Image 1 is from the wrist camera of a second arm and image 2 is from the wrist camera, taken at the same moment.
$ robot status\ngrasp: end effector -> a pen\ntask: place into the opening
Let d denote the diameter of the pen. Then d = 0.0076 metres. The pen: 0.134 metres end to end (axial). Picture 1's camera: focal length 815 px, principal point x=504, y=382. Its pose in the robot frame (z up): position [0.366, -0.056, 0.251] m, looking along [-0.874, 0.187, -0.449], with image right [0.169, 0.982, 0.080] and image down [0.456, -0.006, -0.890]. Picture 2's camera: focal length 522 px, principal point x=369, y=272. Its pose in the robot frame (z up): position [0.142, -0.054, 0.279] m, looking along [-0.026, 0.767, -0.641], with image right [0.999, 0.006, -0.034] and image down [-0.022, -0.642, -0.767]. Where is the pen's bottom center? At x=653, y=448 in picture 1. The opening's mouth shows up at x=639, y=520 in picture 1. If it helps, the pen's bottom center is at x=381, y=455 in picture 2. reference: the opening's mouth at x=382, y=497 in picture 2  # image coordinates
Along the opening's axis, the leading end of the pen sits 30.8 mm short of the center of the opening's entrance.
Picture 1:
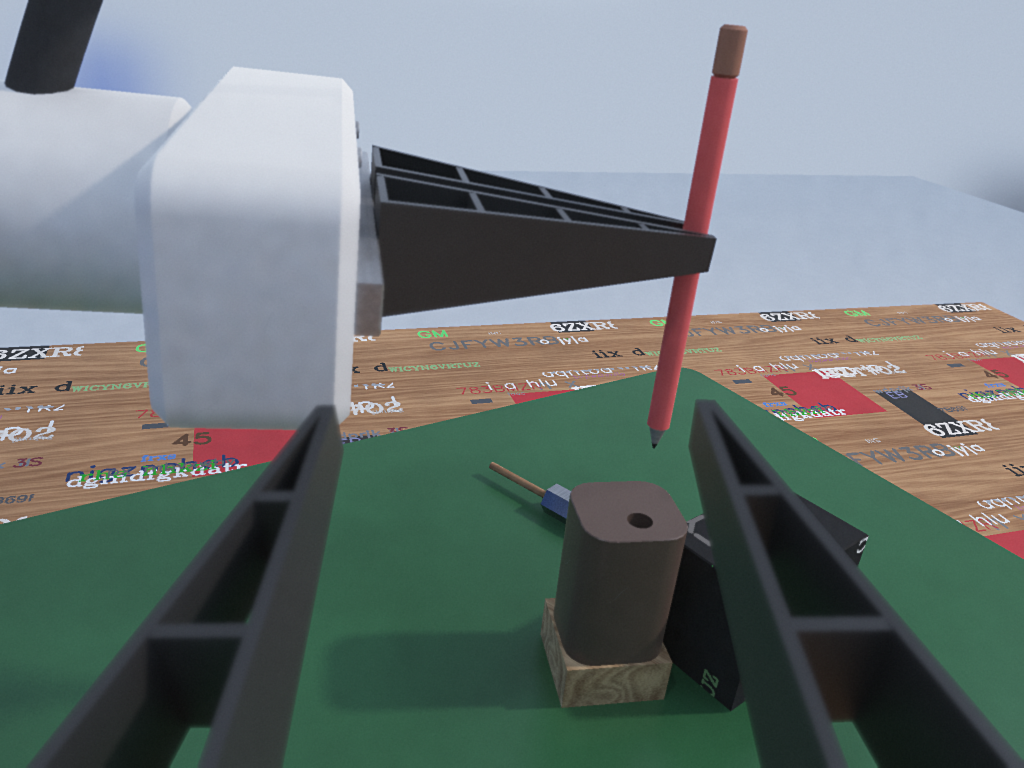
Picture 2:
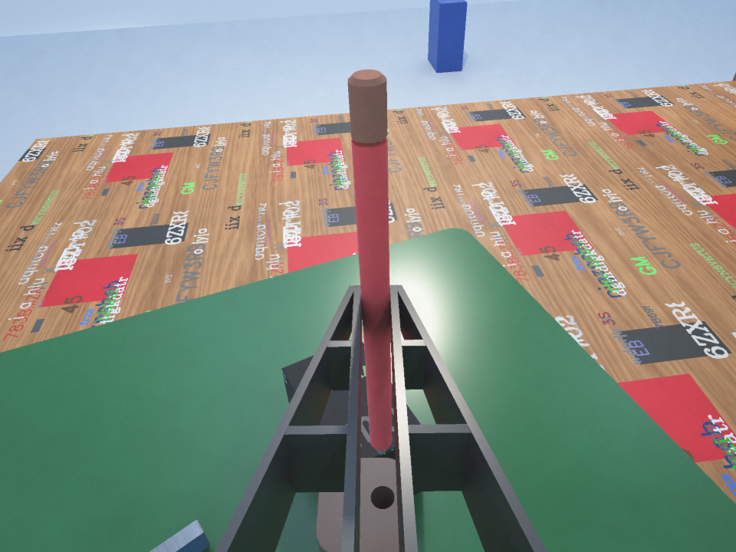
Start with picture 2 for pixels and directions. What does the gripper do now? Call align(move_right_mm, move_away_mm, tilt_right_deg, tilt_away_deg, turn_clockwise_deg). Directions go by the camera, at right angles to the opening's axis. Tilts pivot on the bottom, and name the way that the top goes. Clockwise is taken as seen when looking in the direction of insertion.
align(-0.1, 0.1, 0, 0, 0)

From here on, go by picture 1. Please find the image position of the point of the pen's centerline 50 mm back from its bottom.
x=679, y=313

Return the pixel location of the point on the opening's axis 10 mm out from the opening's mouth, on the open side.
x=644, y=497

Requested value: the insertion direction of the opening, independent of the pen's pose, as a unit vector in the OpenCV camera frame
[-0.08, 0.89, 0.45]

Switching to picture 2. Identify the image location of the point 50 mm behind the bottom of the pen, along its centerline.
x=378, y=362

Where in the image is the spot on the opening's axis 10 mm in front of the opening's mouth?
x=382, y=484

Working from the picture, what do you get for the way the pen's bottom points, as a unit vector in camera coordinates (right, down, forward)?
[0.04, 0.77, 0.64]

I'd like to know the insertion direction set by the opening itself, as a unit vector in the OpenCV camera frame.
[0.03, 0.77, 0.64]

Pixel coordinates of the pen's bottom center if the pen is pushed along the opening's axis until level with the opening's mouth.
x=382, y=497

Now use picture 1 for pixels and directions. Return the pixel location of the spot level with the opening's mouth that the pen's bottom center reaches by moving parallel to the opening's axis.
x=639, y=520
